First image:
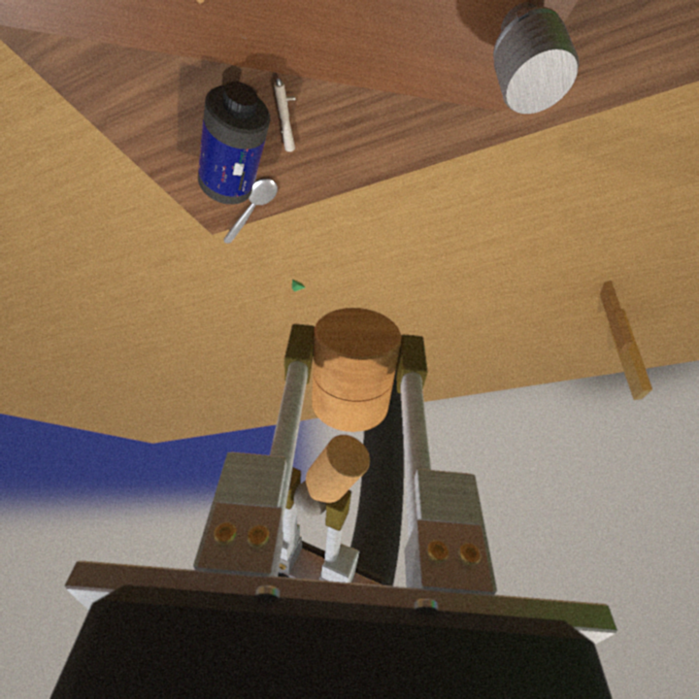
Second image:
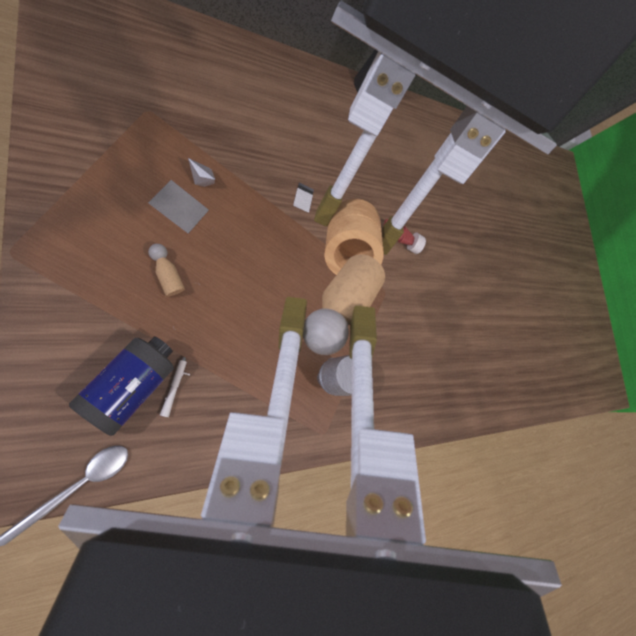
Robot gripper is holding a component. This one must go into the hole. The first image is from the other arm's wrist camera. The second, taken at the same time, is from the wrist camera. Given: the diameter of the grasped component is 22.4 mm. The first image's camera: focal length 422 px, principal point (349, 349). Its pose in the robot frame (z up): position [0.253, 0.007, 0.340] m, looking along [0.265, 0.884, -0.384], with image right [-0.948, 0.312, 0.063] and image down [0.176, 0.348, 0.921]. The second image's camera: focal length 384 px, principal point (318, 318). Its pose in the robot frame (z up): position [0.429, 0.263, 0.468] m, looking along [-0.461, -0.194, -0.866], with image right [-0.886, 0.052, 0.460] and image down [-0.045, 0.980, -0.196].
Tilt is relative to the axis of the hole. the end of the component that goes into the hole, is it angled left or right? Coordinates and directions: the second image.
right
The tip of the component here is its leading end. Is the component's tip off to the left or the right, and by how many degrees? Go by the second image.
The right, 20.1°
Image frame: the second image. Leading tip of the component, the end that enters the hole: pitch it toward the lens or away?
Toward the lens
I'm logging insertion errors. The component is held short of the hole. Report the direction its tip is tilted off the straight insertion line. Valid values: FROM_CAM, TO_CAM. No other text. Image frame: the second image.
FROM_CAM
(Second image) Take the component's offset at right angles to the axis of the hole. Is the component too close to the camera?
Yes.
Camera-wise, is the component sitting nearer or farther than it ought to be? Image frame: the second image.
nearer
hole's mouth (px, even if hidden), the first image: (350, 402)
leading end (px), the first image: (348, 454)
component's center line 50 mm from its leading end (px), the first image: (312, 496)
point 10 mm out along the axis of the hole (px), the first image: (348, 417)
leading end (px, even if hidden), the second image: (364, 273)
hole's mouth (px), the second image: (353, 256)
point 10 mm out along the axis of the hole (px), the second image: (353, 265)
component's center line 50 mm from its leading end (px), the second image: (326, 330)
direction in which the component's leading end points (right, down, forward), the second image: [0.42, -0.58, 0.70]
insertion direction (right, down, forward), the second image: [0.07, -0.67, 0.74]
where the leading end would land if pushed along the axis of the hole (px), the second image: (363, 246)
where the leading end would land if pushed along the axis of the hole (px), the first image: (353, 416)
